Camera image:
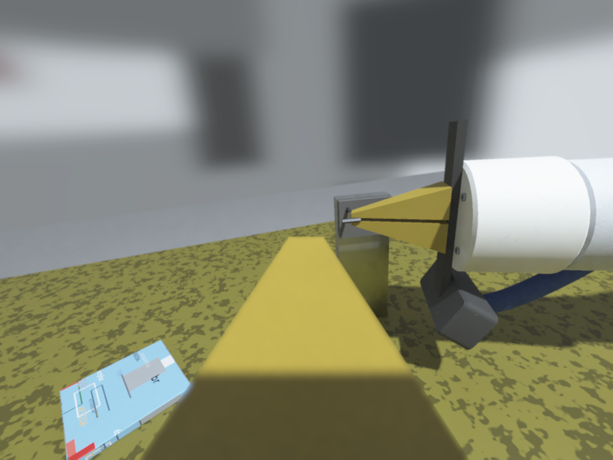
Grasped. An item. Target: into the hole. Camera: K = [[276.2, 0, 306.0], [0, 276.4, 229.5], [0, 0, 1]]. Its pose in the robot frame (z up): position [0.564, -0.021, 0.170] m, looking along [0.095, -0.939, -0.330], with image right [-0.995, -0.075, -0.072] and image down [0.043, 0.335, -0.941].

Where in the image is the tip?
(347, 208)
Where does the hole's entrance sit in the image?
(348, 211)
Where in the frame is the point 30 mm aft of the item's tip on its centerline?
(357, 219)
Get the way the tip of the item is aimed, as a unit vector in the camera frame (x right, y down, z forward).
[-0.08, -0.32, 0.94]
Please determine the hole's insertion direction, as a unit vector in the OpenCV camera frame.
[-0.10, -0.32, 0.94]
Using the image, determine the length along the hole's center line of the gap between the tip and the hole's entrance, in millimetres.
0.2 mm
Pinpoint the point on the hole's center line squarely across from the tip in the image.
(348, 211)
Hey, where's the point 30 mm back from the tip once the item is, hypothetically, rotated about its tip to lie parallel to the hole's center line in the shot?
(358, 219)
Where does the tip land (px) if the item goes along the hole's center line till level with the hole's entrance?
(347, 208)
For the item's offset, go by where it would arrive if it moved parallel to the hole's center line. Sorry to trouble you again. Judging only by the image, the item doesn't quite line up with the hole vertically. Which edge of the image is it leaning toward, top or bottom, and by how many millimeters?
Top, 2.2 mm
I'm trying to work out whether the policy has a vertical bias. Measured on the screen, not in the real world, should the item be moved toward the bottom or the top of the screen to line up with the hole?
Bottom
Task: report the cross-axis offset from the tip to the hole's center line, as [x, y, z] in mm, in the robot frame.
[-0.4, -0.1, -2.2]
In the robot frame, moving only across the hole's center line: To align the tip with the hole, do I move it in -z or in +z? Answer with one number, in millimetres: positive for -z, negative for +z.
2.2
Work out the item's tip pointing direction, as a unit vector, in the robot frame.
[0.16, -0.99, 0.00]
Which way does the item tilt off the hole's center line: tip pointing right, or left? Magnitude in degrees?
Right, 1°
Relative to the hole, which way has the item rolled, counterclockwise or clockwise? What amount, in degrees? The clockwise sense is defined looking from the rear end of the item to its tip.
Hard to tell from this view: somewhere between 12° clockwise and 49° counterclockwise. A closer look or another angle would help.
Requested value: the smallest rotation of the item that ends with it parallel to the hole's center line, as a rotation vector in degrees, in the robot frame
[0, 0, 1]
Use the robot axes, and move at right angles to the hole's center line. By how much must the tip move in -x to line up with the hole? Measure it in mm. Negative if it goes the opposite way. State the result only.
0.4
